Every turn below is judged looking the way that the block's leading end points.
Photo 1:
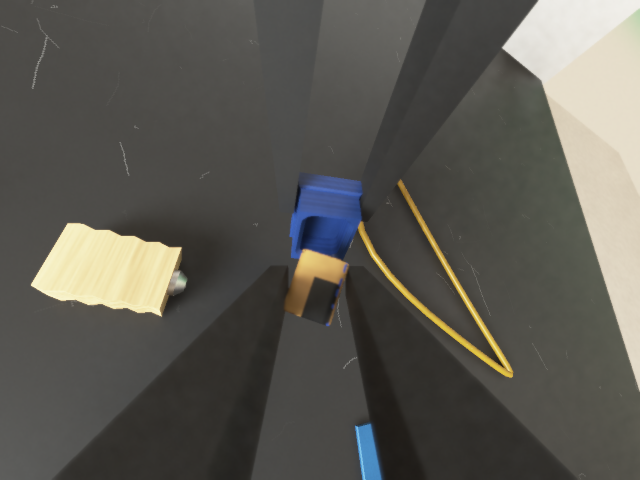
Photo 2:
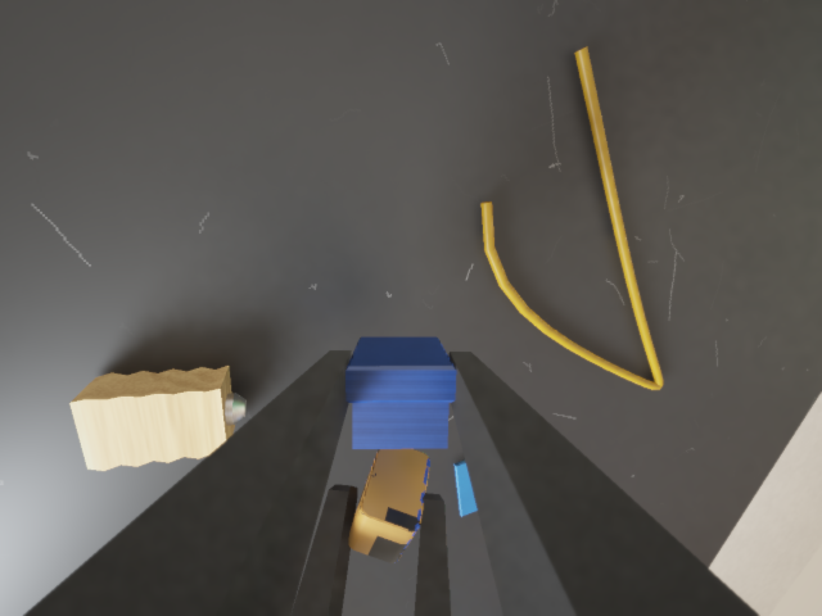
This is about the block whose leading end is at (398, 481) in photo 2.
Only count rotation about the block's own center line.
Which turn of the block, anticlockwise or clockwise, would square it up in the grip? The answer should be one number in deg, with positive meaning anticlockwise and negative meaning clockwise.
-4
